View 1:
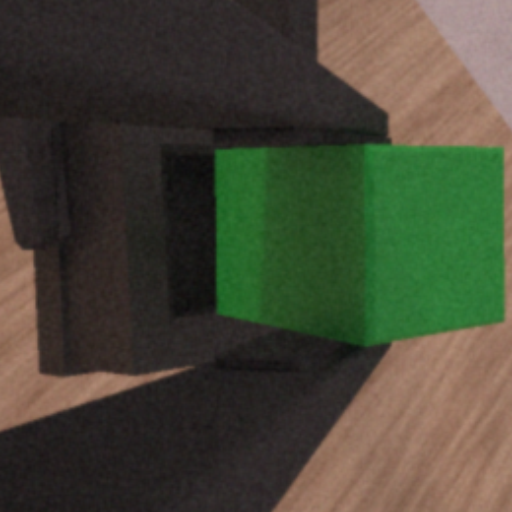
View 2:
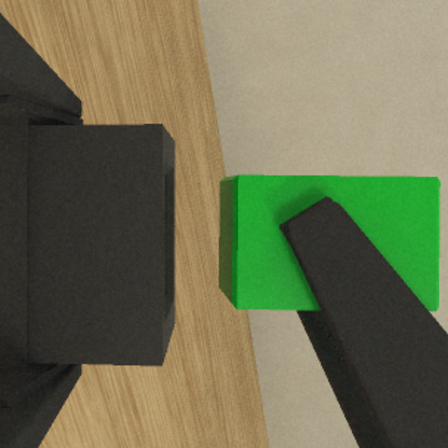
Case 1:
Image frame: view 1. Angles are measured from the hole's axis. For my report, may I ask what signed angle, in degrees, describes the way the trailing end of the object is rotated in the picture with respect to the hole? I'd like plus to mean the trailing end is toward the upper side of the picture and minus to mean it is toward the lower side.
-6°

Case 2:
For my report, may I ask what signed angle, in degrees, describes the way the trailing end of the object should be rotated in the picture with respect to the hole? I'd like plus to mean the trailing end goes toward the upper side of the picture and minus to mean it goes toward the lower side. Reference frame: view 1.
+6°
